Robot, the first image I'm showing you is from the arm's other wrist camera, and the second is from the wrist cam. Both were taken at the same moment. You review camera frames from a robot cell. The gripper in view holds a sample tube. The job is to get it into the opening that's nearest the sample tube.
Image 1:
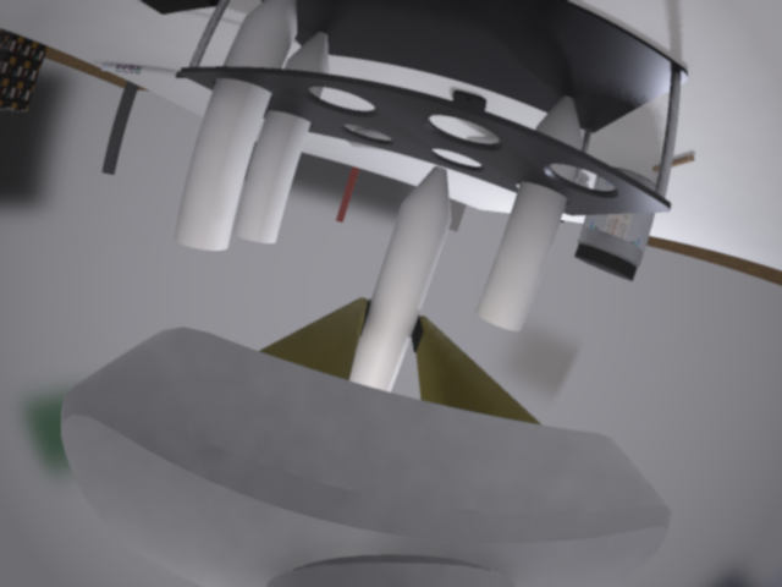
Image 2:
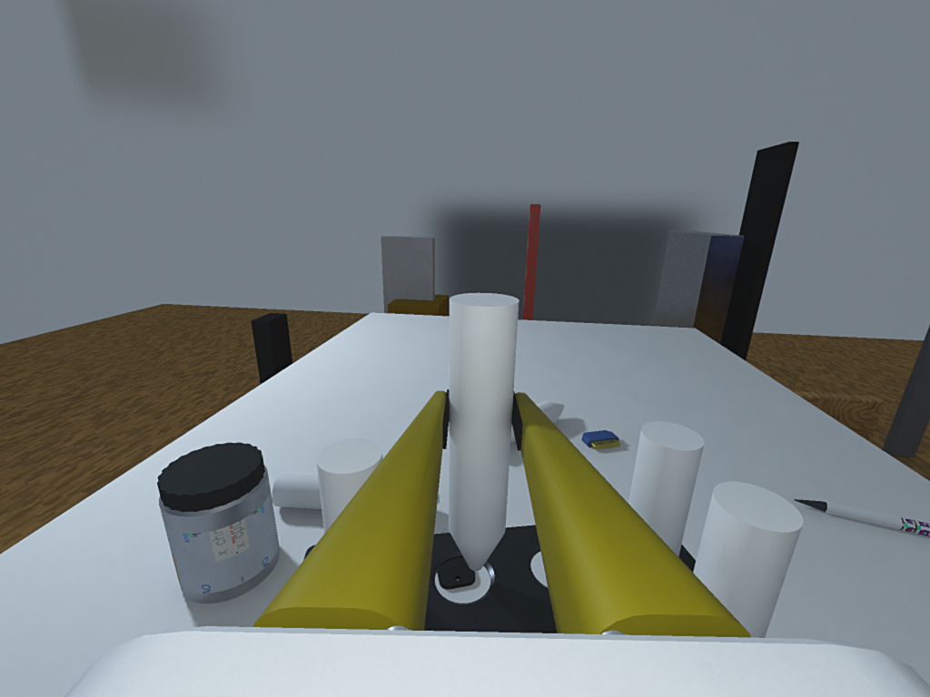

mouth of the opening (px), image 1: [455, 160]
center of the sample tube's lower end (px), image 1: [440, 168]
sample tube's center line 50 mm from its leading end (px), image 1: [412, 253]
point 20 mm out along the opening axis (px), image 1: [445, 193]
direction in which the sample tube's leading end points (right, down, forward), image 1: [0.30, -0.92, -0.23]
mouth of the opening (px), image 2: [462, 576]
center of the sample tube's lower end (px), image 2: [475, 565]
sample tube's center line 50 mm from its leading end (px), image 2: [478, 484]
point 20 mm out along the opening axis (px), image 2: [463, 545]
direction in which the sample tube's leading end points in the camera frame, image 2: [-0.02, 0.95, 0.31]
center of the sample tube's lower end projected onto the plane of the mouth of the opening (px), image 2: [475, 576]
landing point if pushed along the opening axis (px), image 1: [444, 156]
